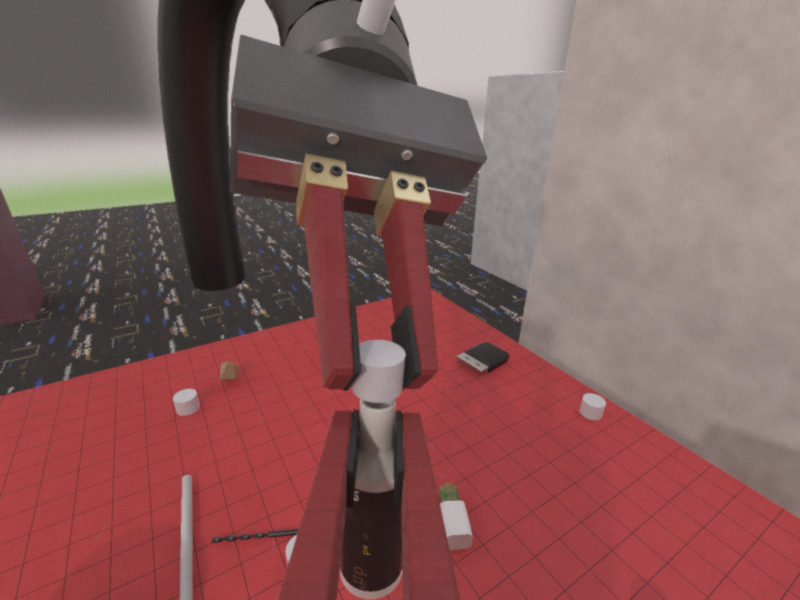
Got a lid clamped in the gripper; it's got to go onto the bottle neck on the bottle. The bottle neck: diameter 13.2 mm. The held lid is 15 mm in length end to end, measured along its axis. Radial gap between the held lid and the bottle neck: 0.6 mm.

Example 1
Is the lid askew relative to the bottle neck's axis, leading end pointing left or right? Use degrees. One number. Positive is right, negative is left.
-1

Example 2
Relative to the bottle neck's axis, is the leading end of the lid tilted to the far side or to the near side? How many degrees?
7 degrees to the far side

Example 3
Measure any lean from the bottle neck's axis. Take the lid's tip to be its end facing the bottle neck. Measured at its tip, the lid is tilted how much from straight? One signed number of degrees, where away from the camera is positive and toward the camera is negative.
+7°
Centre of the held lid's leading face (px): [377, 387]
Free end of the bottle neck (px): [378, 400]
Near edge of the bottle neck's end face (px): [377, 410]
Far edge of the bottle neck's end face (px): [378, 391]
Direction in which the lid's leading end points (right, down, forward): [-0.07, 0.92, 0.40]
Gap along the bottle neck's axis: 4.7 mm
